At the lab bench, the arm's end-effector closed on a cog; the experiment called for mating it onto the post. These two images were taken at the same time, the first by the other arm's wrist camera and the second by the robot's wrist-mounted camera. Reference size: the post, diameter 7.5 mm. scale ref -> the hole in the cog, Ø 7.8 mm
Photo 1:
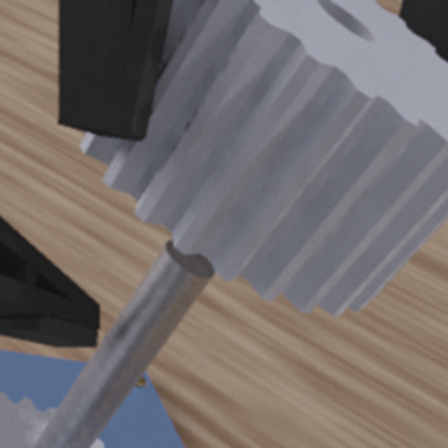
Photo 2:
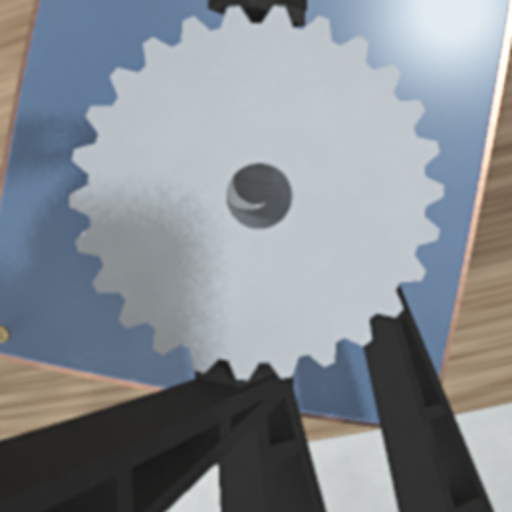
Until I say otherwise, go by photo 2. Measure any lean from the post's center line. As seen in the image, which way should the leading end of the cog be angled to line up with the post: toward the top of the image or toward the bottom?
bottom
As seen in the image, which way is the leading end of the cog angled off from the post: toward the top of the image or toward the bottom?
top
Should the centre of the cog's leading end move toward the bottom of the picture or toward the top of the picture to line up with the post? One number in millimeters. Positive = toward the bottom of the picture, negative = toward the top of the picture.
0.1
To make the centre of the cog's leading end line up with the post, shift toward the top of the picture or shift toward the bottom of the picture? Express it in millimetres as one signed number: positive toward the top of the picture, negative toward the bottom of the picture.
-0.1
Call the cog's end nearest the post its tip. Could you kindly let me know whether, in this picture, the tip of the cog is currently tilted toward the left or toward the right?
The tip is tilted toward the left.
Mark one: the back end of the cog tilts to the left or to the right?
right
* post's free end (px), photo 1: (190, 258)
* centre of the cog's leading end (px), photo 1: (230, 184)
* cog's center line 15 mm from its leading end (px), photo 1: (305, 76)
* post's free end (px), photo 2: (256, 180)
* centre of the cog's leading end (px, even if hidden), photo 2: (248, 182)
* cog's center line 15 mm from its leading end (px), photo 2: (255, 191)
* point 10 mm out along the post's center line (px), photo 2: (258, 183)
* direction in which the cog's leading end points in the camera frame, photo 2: [-0.15, -0.06, 0.99]
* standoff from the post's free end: 10.5 mm
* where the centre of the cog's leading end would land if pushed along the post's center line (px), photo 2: (247, 180)
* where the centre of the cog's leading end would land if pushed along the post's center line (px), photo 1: (185, 251)
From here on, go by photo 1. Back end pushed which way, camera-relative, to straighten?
Away from the camera.
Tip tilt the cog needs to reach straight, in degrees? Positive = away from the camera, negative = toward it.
-3°
